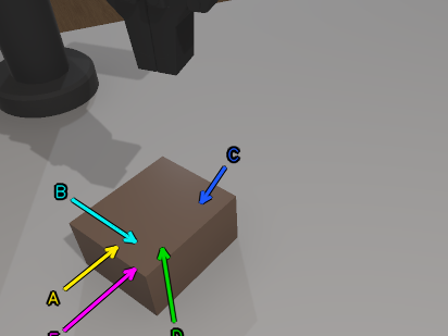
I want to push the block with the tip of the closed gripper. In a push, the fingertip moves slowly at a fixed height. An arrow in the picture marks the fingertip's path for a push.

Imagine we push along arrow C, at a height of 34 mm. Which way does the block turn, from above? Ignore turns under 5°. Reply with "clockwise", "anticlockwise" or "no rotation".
clockwise
